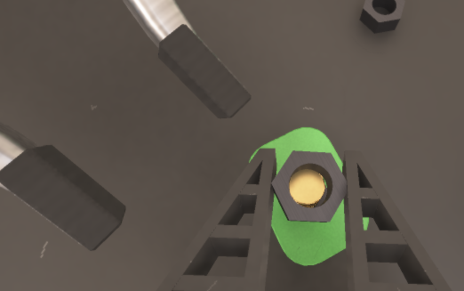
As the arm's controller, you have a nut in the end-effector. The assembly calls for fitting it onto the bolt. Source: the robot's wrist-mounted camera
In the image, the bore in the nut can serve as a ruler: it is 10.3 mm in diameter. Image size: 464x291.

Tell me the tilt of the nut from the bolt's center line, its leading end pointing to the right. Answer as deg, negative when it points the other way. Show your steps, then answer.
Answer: Leading end at (307, 189)
10 mm back along its center line: (311, 184)
If it were straight, that would be at (308, 183)
The difference has a component of 2.9 px to the right
At about 4.36 px/mm, that's 2.9 / 4.36 = 0.7 mm
Its rear end leans asin(0.7 / 10) = 4° that way, so its leading end points to the left
Answer: -4

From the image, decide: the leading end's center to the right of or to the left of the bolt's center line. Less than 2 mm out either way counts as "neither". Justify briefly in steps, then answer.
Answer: Leading end at (307, 189), bolt at (306, 185)
Gap along the axis ≈ 0.7 mm
Pushed straight on, it lands at (307, 189)
Its miss has a component of 0.5 px to the right
Scale that way ≈ 3.84 px/mm
Offset = 0.5 / 3.84 = 0.1 mm
Answer: neither

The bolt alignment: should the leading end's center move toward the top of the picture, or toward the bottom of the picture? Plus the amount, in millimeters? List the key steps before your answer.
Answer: Leading end at (307, 189), bolt at (306, 185)
Gap along the axis ≈ 0.7 mm
Pushed straight on, it lands at (307, 189)
Its miss has a component of 4.2 px toward the bottom of the picture
Scale that way ≈ 3.89 px/mm
Offset = 4.2 / 3.89 = 1.1 mm
Answer: 1.1 mm up
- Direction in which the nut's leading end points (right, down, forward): [-0.08, 0.30, 0.95]
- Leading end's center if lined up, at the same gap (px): (306, 184)
